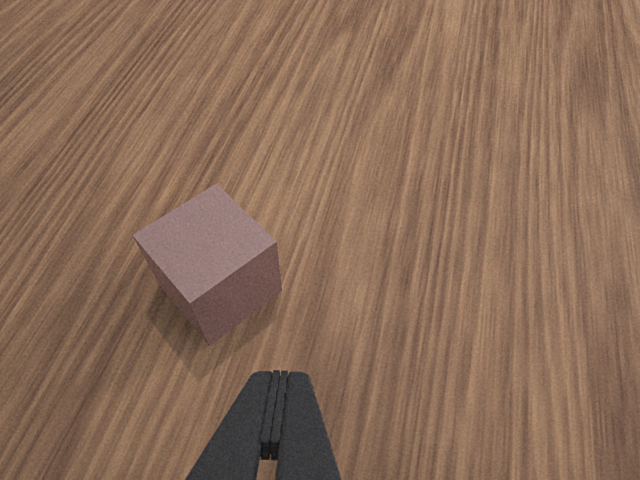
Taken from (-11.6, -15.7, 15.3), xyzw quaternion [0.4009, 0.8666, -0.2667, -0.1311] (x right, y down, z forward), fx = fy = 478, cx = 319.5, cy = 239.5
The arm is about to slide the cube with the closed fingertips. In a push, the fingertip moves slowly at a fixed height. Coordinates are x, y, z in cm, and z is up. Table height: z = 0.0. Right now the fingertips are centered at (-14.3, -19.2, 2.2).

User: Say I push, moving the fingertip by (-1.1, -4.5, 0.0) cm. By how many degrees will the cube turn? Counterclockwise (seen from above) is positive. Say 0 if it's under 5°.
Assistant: -32

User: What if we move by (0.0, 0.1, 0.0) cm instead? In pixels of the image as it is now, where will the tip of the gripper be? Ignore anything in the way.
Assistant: (284, 381)

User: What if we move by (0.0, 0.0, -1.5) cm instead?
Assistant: (282, 393)

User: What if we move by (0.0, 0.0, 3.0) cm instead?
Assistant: (273, 334)

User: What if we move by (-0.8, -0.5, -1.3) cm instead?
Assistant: (289, 361)

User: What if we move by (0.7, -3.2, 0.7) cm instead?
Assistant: (179, 316)
